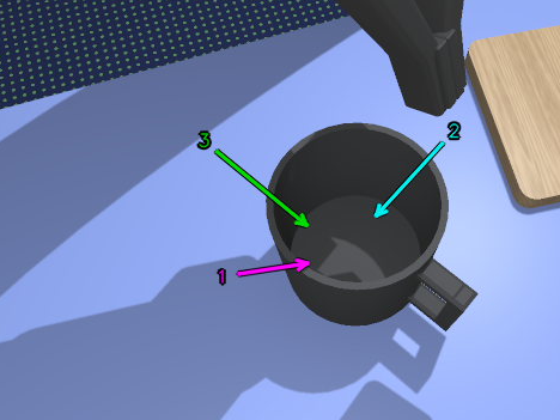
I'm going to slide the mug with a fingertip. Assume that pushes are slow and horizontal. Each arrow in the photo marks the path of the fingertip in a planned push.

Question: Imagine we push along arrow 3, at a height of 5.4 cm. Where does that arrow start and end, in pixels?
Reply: From (216, 151) to (306, 224)

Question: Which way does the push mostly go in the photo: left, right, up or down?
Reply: right

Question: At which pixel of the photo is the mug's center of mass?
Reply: (363, 243)

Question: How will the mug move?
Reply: It slides, and turns counterclockwise by about 10° (seen from above).
